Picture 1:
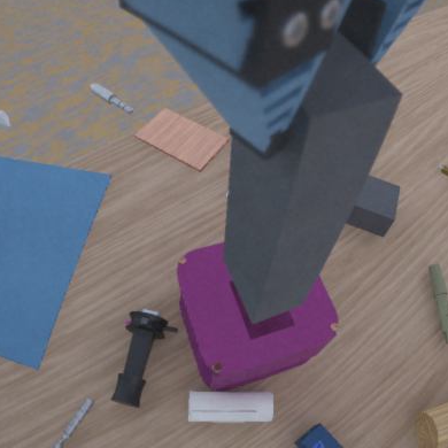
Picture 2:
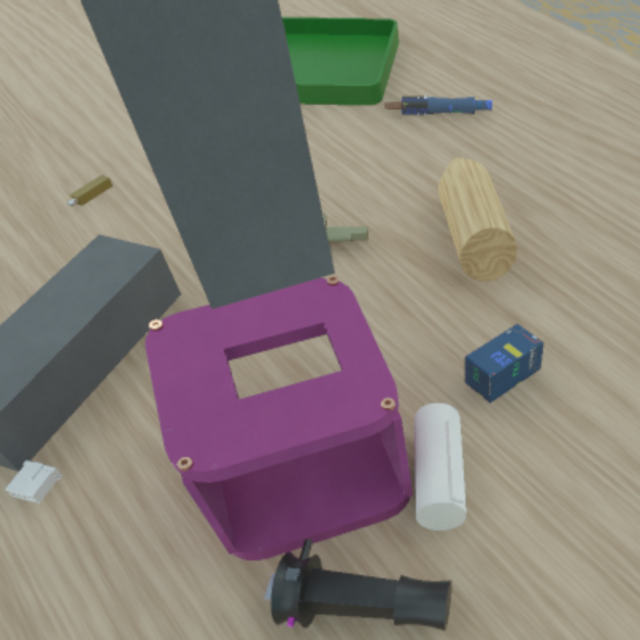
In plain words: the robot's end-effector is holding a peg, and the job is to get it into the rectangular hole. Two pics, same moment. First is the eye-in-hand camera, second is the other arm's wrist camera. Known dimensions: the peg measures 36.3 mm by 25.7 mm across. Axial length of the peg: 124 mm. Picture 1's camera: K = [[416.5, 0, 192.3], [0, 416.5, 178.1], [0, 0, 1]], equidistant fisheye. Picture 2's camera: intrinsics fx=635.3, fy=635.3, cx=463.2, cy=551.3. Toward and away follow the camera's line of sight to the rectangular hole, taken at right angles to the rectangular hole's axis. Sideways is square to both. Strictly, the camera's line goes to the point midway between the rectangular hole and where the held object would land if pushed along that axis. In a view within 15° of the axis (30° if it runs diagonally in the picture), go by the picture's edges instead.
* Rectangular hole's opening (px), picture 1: [261, 303]
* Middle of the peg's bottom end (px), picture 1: [262, 281]
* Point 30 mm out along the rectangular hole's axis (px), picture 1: [269, 281]
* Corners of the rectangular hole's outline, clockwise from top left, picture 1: [228, 281], [271, 269], [295, 325], [250, 339]
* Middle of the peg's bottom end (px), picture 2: [262, 264]
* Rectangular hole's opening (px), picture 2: [282, 359]
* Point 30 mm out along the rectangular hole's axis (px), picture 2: [257, 285]
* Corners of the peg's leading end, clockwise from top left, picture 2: [191, 255], [308, 224], [335, 273], [211, 309]
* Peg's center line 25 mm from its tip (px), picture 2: [235, 179]
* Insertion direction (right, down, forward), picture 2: [0.01, 0.51, 0.86]
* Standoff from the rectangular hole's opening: 41.1 mm
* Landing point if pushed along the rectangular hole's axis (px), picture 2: [296, 370]
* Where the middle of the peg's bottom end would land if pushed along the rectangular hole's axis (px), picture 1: [251, 312]

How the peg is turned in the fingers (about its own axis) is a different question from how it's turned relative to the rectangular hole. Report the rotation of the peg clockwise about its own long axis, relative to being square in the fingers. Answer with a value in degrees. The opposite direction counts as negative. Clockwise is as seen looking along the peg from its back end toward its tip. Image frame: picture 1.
+22

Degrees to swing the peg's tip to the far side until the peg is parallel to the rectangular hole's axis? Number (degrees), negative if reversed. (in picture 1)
-1

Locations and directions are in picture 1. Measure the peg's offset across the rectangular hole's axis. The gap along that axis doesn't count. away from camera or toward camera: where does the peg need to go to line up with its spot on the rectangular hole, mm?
away from camera, 7.1 mm

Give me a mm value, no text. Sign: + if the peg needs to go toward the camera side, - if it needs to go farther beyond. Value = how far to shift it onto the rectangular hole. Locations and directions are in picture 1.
-7.1

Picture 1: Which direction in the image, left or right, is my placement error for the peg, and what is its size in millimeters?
Left, 3.5 mm

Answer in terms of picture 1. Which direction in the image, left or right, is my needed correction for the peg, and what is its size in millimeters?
Right, 3.5 mm

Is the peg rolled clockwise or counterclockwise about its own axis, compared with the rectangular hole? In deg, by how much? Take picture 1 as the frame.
Counterclockwise, 3°

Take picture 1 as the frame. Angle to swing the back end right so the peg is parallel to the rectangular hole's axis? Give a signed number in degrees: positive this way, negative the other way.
+1
